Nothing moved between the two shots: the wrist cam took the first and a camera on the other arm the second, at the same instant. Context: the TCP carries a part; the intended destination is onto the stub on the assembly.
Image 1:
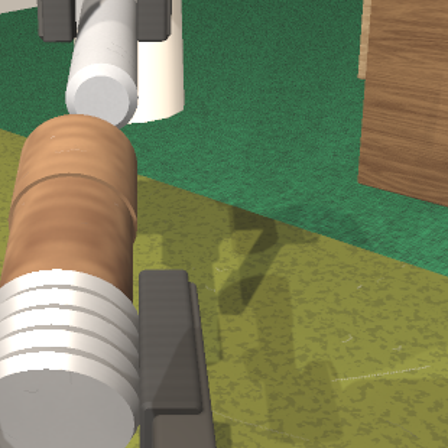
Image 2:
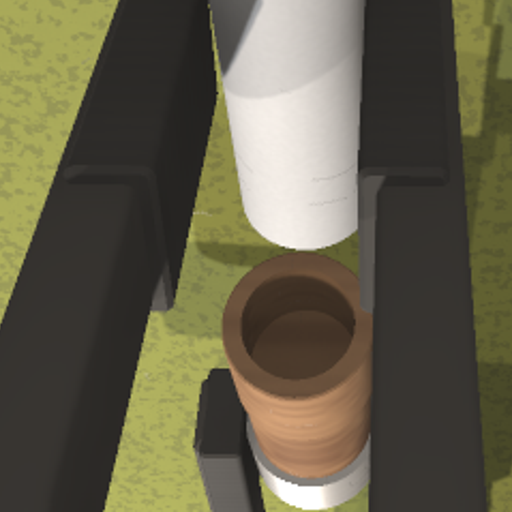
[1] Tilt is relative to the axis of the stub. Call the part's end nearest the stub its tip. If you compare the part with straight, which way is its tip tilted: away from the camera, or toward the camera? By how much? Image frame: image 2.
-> Toward the camera, 7 degrees
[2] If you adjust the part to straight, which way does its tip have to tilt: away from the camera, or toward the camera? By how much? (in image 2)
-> Away from the camera, 7 degrees
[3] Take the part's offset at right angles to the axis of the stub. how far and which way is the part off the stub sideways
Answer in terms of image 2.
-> 3.2 mm left
